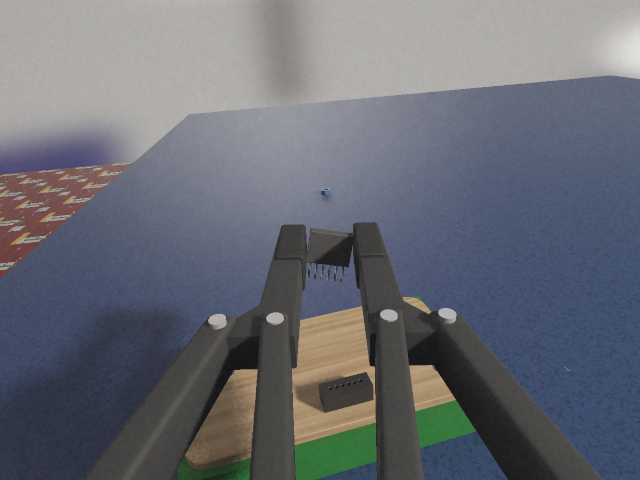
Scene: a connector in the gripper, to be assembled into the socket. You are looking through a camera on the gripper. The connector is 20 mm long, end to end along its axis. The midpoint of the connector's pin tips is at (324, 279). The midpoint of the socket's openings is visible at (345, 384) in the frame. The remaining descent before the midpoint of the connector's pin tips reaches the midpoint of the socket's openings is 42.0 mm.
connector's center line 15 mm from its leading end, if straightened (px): (321, 244)
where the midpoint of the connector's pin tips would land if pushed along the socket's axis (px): (332, 363)
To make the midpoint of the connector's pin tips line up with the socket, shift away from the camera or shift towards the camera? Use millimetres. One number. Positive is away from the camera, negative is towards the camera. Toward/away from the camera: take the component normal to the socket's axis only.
-12.8
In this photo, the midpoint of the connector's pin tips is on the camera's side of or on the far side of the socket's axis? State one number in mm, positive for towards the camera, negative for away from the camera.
-12.8
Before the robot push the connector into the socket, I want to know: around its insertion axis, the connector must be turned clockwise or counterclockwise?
Counterclockwise
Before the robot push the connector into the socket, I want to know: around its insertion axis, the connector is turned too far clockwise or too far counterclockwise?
Too far clockwise
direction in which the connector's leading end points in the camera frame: [-0.14, 0.91, 0.39]
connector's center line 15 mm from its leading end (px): (330, 244)
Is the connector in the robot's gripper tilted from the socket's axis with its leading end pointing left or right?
left
